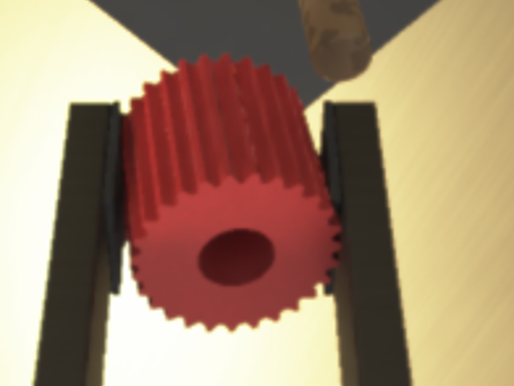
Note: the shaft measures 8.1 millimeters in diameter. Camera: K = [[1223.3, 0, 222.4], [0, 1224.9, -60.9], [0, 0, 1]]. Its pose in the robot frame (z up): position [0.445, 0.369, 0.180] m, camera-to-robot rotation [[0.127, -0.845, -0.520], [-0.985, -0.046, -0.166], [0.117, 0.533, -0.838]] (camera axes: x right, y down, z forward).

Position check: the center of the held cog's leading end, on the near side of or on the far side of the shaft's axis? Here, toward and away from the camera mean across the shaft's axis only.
far side
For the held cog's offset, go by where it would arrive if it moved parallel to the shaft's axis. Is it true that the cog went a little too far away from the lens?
Yes
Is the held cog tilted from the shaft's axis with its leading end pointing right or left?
left
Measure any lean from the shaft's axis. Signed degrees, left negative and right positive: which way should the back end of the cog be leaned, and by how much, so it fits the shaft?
-4°
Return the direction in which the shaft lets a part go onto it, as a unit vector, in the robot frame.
[-0.05, -0.06, -1.00]
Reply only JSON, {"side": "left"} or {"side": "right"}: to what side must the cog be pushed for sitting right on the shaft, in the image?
{"side": "right"}
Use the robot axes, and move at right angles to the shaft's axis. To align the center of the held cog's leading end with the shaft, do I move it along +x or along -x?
+x
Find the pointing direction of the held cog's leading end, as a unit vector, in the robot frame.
[-0.03, 0.01, -1.00]
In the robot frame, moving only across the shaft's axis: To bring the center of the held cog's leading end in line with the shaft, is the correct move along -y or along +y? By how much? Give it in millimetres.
-y, 17 mm
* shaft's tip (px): (343,60)
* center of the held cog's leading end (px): (211,131)
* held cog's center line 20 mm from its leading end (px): (234,245)
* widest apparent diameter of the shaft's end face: 51 px
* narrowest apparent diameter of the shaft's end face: 41 px
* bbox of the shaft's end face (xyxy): [317, 39, 368, 81]
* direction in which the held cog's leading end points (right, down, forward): [-0.13, -0.51, 0.85]
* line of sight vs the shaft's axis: 36 degrees
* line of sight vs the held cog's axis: 40 degrees
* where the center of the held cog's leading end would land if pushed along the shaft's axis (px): (208,97)
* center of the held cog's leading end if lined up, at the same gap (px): (351,92)
